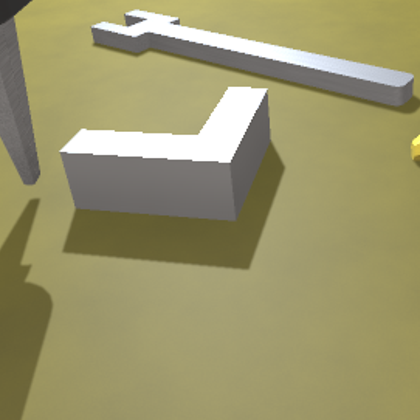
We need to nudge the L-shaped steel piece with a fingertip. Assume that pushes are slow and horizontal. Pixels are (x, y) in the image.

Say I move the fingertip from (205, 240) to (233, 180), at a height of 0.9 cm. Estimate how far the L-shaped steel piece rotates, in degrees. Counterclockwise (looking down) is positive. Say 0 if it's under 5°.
25
